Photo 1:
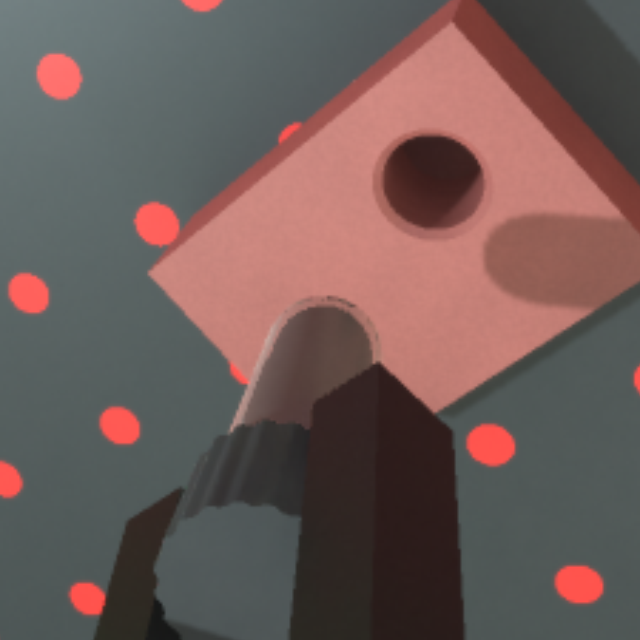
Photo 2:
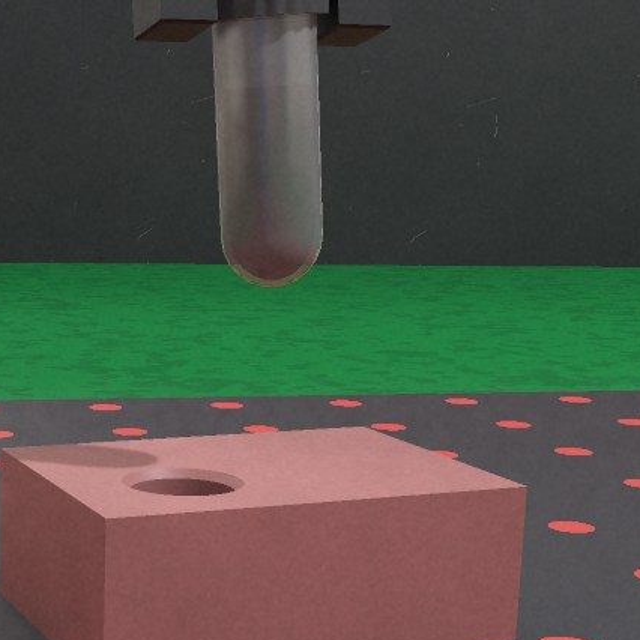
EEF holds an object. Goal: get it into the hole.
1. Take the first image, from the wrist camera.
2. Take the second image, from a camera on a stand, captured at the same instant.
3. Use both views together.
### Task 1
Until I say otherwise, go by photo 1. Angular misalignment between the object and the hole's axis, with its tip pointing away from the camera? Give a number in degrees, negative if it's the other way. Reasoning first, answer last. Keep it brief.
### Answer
If it were straight, the object would be seen about 31° from end-on
It's seen about 28° from end-on
Its rear end leans 31 - 28 = 3° towards the camera, so its tip points away from the camera
Answer: 3
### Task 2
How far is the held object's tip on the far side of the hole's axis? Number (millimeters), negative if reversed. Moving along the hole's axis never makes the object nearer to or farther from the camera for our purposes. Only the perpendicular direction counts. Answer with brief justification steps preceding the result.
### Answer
Photo 1: tip at (331, 328), hole at (431, 185)
Photo 2: tip at (273, 285), hole at (182, 481)
Let g be the gap along the axis, d the offset away from photo 1's camera, and s the offset to the right in photo 1
s ≈ -5.7 mm
In photo 1 it looks 18.8 mm out along the axis: 0.38 g + 0.92 d + 0.05 s = 18.8
In photo 2 it looks 25.2 mm out along the axis: 0.97 g + 0.18 d + 0.13 s = 25.2
Solving: g = 24.8 mm, d = 10.5 mm
Answer: 10.5
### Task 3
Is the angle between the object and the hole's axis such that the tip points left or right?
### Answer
Left
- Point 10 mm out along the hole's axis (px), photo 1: (422, 216)
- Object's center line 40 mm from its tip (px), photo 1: (265, 557)
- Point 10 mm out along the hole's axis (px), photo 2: (185, 404)
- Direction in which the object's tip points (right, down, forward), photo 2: [0.07, 0.97, 0.22]
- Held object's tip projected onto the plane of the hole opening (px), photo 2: (265, 474)
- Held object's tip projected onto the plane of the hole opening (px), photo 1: (366, 239)
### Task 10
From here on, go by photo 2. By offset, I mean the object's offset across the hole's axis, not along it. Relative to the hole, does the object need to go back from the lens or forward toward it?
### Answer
Forward toward the lens, 5.5 mm.
